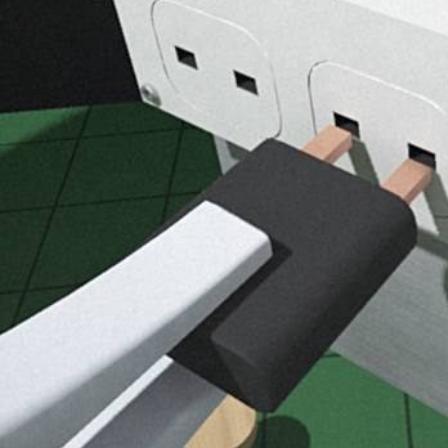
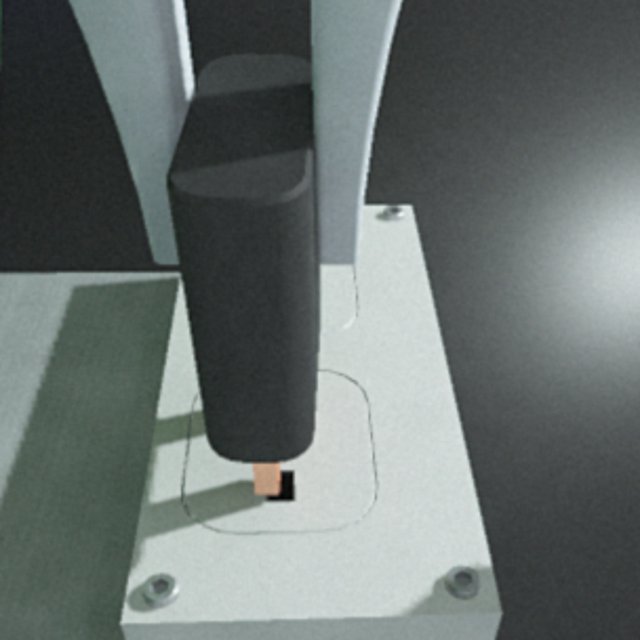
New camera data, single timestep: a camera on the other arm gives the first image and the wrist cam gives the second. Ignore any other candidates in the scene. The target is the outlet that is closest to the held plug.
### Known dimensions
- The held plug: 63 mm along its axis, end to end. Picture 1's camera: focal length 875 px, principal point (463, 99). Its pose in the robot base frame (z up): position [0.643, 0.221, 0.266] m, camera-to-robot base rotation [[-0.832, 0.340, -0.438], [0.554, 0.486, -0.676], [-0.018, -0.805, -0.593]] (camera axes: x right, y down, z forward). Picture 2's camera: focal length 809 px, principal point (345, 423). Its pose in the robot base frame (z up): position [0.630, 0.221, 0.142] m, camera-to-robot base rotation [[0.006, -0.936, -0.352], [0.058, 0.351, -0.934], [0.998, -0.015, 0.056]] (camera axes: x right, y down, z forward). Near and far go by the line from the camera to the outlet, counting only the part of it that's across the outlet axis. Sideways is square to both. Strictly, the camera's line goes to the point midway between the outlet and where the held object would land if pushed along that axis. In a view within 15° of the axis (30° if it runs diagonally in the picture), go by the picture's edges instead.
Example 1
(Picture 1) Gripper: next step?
Tilt the held plug's rear end 2.6° up in the image, pivoting on its tip. Turn it 3.6° counterclockwise, as seen from its rear end. Move the held plug 1.2 mm up in the image and 0.7 mm closer to the camera. Then guide it straight in.
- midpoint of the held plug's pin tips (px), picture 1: (380, 150)
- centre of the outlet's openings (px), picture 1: (383, 140)
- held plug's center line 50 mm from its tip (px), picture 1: (231, 298)
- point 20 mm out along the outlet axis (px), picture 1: (327, 190)
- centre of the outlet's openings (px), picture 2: (280, 442)
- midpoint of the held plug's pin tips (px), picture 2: (272, 437)
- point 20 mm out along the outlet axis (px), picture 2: (277, 361)
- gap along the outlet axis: 2.0 mm
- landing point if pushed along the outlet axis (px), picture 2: (273, 444)
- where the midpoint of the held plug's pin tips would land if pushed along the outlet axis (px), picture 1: (385, 146)
